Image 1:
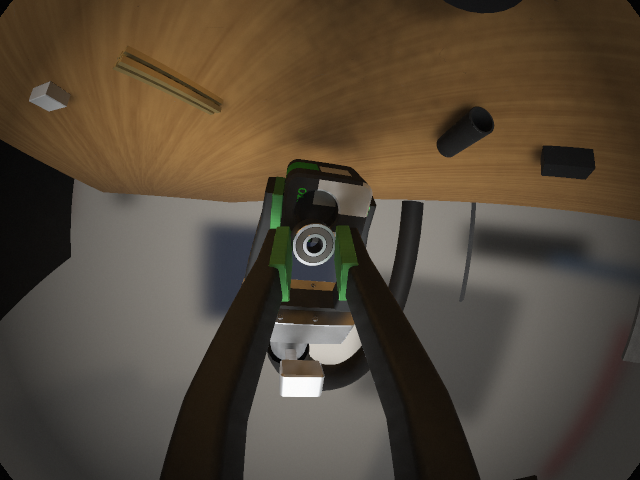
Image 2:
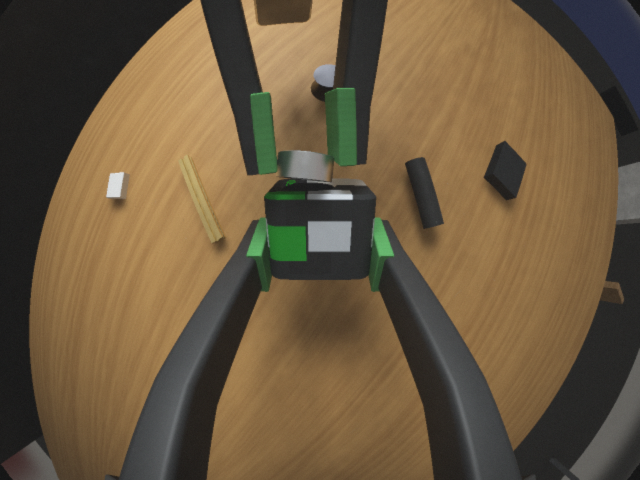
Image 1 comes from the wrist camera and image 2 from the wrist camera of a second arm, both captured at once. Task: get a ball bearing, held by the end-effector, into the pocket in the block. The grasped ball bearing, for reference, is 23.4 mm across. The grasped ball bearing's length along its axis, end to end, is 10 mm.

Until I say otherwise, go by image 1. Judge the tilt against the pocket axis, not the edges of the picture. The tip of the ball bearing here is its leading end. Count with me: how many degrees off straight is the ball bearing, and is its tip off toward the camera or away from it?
9.6 degrees, away from the camera.
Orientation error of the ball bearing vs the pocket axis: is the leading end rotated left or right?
Left
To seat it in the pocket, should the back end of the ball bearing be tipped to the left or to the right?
left
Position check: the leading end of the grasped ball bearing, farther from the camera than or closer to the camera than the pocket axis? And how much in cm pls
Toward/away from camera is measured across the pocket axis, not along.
Farther, 1.31 cm
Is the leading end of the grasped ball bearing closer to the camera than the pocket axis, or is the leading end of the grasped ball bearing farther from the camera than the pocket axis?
Farther
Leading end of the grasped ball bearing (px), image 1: x=310, y=239
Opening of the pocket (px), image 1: x=316, y=212
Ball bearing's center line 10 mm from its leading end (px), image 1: x=314, y=245
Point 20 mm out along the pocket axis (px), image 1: x=320, y=228
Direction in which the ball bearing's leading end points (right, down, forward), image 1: [-0.24, -0.32, 0.92]
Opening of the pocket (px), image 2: x=308, y=185
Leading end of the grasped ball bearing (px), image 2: x=303, y=179
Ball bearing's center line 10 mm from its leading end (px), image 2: x=306, y=155
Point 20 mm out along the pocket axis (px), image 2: x=308, y=143
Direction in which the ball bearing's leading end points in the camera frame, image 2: [-0.11, 0.97, 0.21]
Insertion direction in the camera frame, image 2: [0.00, 0.91, 0.41]
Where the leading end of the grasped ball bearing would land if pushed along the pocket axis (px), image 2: x=303, y=191
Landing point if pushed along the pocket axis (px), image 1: x=310, y=234
